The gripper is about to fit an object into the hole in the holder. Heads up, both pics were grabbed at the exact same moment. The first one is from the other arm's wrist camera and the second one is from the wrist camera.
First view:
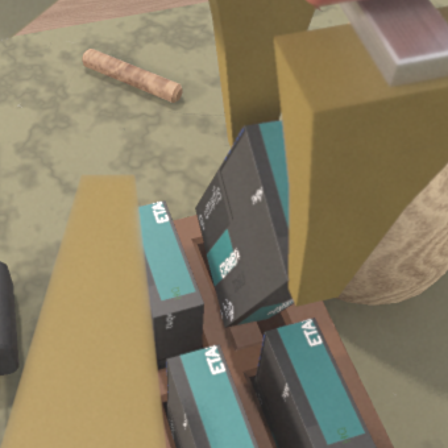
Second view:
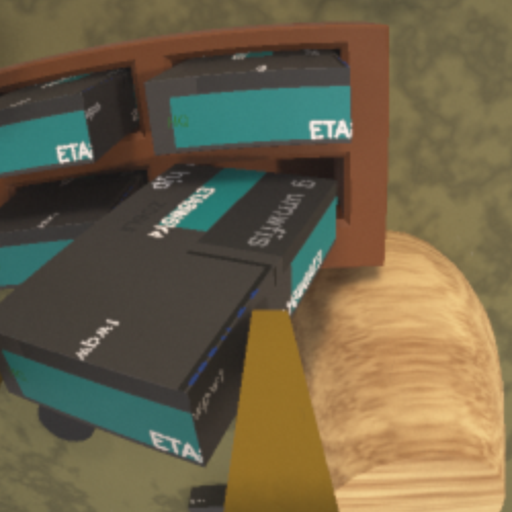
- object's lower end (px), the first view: (232, 262)
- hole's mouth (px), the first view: (241, 284)
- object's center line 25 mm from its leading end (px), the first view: (249, 244)
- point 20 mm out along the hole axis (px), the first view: (245, 256)
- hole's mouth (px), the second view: (265, 193)
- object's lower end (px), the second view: (253, 200)
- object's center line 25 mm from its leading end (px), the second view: (211, 244)
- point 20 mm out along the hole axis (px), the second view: (262, 217)
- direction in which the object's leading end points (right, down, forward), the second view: [0.36, -0.60, 0.71]
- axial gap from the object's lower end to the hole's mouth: 21.8 mm
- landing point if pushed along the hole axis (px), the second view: (257, 175)
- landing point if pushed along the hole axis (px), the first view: (229, 292)
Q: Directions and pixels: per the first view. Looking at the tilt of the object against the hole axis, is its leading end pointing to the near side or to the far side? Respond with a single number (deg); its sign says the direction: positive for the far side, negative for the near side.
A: 17
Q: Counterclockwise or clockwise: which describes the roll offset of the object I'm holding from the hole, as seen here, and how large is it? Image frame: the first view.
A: Clockwise, 2°.
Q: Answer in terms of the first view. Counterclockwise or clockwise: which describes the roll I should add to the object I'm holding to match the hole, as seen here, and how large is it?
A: Counterclockwise, 2°.
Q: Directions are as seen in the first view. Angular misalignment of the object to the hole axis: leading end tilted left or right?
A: left
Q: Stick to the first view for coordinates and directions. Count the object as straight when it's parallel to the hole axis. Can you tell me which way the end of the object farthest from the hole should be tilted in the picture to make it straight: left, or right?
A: Left
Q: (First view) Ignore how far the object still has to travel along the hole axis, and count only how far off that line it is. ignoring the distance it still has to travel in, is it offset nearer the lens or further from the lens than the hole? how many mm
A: nearer the lens, 4.4 mm
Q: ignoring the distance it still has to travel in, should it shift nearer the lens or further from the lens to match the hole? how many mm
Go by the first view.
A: further from the lens, 4.4 mm
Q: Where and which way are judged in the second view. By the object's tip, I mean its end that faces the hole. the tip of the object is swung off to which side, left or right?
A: right
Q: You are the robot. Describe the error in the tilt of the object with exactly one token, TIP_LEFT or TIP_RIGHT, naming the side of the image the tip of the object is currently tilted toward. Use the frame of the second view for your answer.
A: TIP_RIGHT
